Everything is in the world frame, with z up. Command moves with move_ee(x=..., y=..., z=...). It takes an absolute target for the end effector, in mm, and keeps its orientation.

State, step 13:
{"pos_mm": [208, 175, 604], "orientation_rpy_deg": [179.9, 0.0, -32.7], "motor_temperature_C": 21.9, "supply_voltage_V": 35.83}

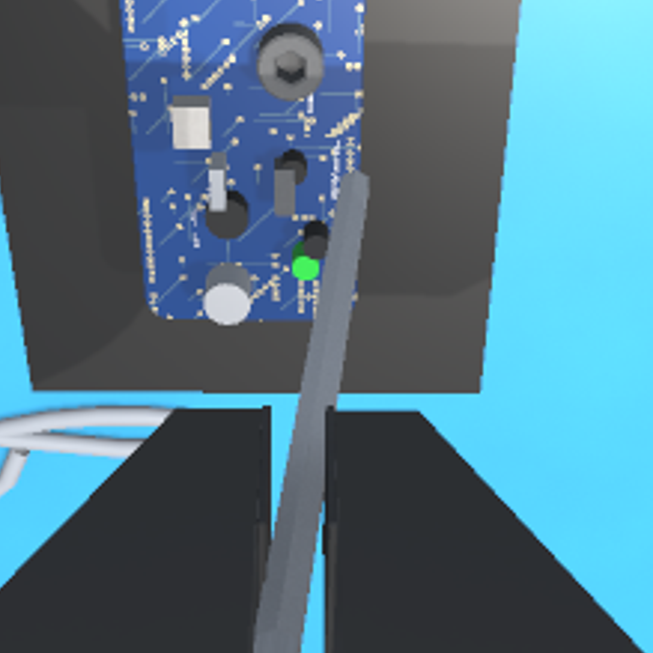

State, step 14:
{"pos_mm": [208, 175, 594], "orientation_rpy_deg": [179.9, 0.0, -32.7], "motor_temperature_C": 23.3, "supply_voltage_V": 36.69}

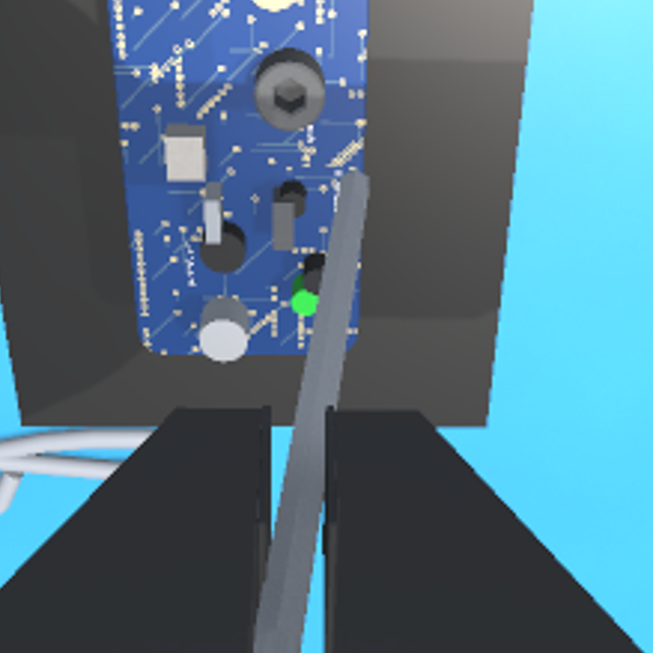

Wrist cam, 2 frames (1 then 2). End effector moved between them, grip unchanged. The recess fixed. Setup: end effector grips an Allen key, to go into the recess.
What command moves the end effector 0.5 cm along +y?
move_ee(x=208, y=180, z=594)
